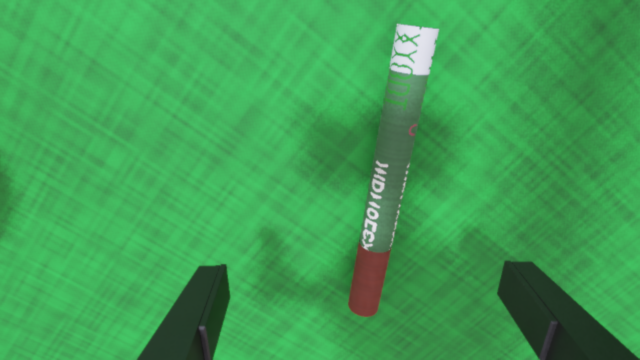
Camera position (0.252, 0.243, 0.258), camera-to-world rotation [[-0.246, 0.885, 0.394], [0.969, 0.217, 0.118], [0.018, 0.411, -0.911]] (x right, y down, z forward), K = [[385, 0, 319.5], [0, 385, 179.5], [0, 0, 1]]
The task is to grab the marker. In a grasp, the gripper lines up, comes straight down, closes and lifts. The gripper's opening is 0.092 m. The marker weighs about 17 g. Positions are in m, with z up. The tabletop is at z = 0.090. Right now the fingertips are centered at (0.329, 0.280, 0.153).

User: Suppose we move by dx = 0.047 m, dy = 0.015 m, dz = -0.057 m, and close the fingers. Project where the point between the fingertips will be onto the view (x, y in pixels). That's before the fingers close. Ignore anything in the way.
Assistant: (352, 283)

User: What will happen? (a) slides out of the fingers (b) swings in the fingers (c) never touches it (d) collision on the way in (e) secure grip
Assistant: e

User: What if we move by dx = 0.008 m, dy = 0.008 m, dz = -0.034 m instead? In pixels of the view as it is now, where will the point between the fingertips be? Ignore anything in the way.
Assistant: (367, 246)

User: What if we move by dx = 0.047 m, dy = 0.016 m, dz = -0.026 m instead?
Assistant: (361, 328)

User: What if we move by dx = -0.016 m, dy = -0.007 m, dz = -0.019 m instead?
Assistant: (354, 208)

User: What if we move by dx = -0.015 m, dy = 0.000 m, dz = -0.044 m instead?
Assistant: (362, 184)

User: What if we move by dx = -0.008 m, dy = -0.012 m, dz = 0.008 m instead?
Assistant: (338, 266)

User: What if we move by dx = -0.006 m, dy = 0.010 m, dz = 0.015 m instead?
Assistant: (409, 300)
